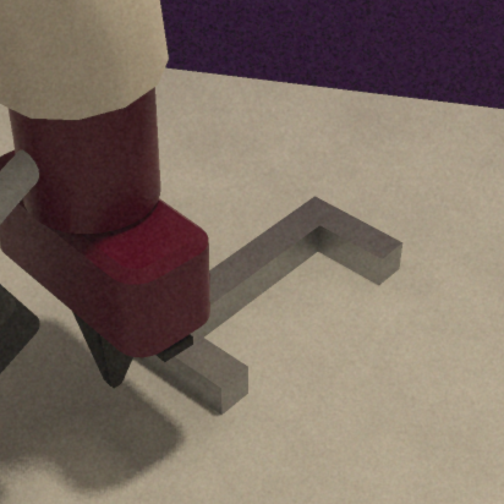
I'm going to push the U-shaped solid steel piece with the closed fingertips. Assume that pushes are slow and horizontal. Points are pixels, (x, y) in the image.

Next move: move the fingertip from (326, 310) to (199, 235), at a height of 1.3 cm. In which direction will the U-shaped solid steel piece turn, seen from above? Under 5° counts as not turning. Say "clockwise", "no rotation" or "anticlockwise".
anticlockwise
